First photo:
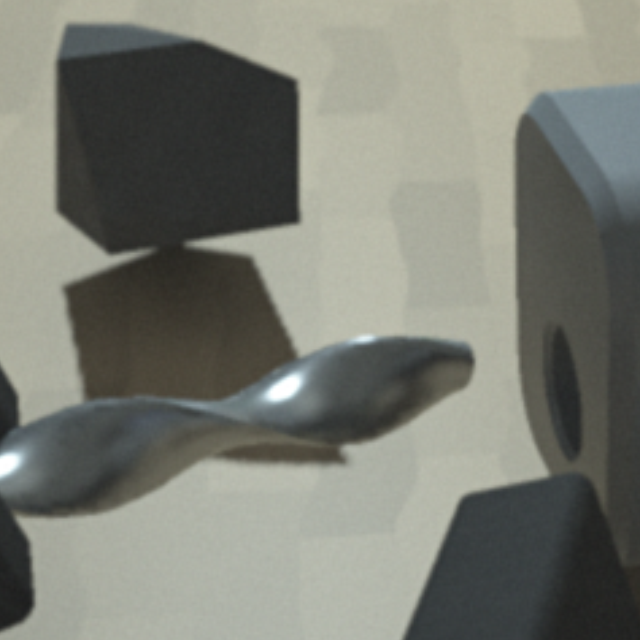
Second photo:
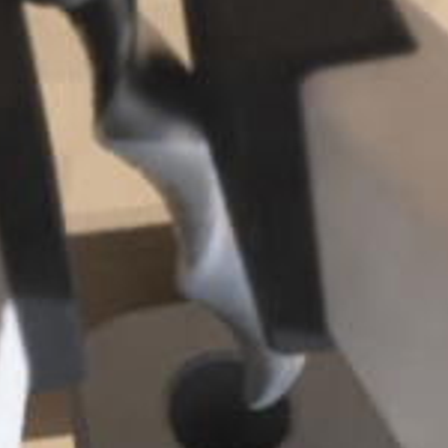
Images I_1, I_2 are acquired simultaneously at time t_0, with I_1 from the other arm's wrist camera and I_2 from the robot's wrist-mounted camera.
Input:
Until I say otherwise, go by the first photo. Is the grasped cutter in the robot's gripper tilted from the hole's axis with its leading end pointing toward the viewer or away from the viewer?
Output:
away

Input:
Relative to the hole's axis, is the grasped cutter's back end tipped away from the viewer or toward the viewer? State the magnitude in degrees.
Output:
toward, 10 deg

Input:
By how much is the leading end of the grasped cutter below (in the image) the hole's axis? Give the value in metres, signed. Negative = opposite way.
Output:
-0.0034

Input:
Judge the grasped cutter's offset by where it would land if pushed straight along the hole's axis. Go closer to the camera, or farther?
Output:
Closer.

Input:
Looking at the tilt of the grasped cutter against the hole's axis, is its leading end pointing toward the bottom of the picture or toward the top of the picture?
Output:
up

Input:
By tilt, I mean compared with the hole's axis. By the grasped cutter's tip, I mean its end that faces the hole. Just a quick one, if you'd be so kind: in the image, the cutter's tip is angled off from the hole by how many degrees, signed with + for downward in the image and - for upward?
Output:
-6°
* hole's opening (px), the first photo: [561, 390]
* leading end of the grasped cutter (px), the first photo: [459, 366]
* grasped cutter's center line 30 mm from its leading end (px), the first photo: [117, 452]
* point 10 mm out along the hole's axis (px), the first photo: [450, 406]
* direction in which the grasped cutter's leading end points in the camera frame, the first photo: [0.84, -0.27, 0.46]
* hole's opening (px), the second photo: [228, 408]
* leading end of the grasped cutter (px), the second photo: [275, 369]
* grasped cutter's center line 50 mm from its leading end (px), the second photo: [109, 38]
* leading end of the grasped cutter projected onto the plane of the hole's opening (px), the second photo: [279, 413]
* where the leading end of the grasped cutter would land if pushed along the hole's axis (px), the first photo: [548, 353]
